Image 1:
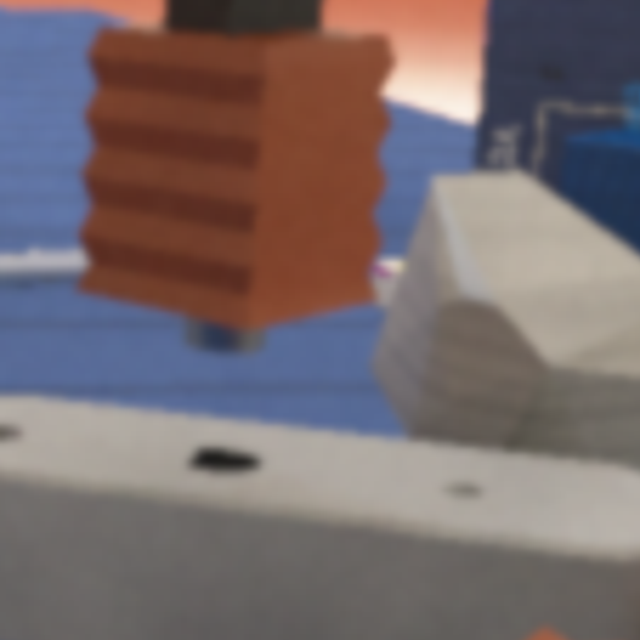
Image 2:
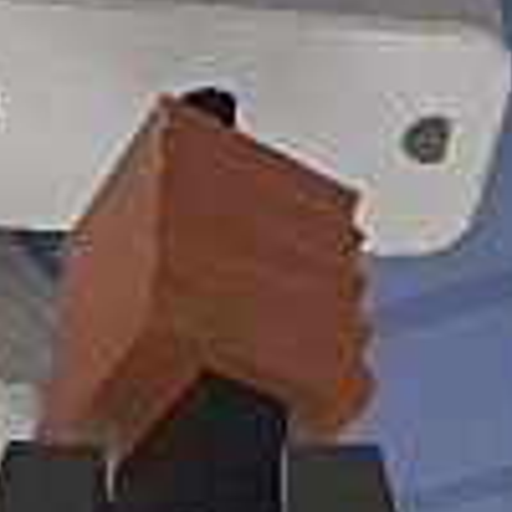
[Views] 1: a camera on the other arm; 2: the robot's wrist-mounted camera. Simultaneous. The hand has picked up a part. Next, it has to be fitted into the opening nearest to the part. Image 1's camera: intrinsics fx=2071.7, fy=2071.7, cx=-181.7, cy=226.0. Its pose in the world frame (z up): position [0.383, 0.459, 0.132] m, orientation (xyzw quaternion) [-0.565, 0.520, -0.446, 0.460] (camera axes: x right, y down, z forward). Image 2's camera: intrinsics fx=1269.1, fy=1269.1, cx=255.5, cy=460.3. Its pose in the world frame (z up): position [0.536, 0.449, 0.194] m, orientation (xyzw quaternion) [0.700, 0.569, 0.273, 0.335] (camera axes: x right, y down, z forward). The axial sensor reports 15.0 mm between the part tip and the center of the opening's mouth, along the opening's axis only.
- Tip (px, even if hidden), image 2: (207, 190)
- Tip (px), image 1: (223, 344)
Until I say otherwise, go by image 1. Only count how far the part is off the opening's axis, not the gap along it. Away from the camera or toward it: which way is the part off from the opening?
toward
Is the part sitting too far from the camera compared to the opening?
No
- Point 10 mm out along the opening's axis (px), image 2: (208, 173)
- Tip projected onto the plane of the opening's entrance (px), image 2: (210, 114)
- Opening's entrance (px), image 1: (218, 459)
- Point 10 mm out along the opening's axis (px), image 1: (223, 381)
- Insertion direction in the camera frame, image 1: [-0.03, 0.98, 0.18]
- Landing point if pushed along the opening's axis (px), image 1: (216, 462)
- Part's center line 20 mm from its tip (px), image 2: (203, 308)
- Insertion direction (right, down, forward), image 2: [0.00, -0.78, 0.63]
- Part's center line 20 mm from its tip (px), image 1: (233, 182)
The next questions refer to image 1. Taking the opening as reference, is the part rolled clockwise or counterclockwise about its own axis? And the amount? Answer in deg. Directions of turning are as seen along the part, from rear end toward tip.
27.0 degrees clockwise
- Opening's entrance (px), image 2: (209, 123)
